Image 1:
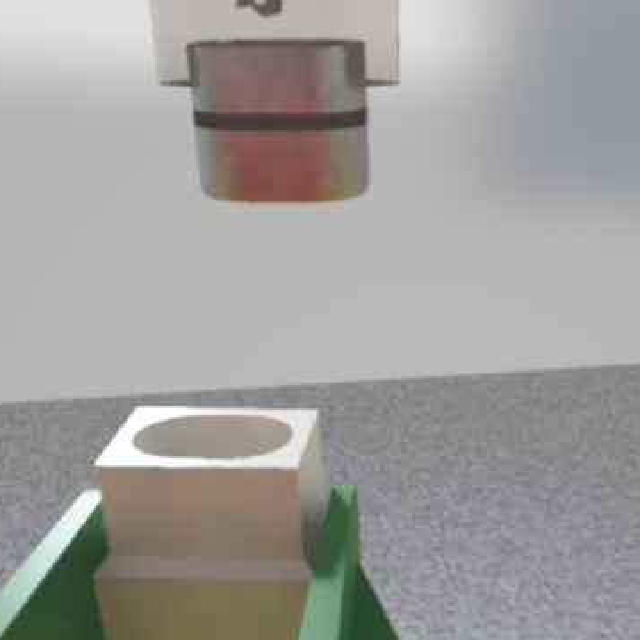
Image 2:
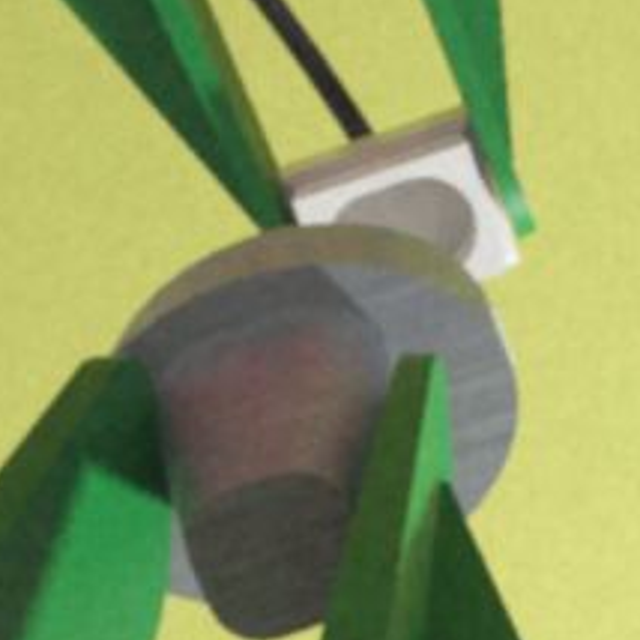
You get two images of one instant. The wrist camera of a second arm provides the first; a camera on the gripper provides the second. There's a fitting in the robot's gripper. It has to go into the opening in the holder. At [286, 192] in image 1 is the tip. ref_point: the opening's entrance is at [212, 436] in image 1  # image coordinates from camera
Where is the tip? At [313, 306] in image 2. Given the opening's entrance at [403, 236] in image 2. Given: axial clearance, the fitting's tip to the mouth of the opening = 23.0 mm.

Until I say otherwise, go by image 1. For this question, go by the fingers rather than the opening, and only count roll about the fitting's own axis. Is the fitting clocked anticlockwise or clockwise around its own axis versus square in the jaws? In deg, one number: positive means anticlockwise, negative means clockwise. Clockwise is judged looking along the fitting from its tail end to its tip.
17
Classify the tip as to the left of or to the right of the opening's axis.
Right
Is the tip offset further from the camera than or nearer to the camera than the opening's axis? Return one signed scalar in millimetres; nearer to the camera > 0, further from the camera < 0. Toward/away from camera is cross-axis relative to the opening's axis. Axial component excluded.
2.4
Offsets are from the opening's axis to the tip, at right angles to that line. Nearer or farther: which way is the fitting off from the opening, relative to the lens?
Nearer
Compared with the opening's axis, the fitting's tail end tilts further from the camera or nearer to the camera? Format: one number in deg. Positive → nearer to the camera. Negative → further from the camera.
0
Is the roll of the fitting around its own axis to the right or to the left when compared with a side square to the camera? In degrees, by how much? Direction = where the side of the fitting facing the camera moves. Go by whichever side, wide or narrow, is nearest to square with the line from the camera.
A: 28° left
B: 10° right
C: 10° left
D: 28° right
C
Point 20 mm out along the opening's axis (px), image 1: [189, 225]
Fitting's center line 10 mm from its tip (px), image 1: [277, 64]
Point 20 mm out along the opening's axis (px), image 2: [407, 273]
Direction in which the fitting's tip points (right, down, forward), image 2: [-0.13, -0.28, 0.95]
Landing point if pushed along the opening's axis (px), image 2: [319, 260]
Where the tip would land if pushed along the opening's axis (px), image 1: [302, 439]
